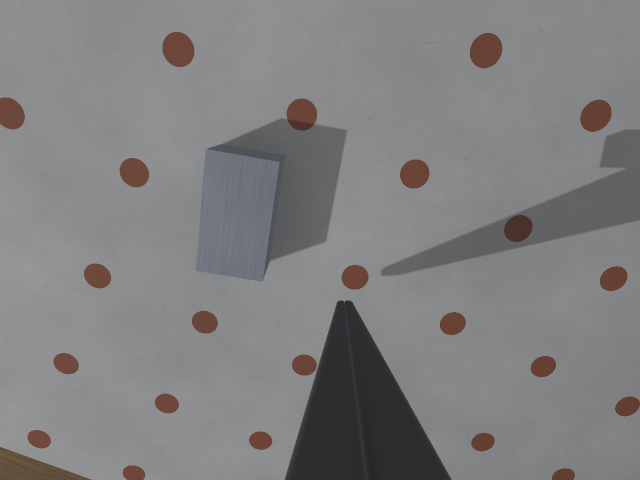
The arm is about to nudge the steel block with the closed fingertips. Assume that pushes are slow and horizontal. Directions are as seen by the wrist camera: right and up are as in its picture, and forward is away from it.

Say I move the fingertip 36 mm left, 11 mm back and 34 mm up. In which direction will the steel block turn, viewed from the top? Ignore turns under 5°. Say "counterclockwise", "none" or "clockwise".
none
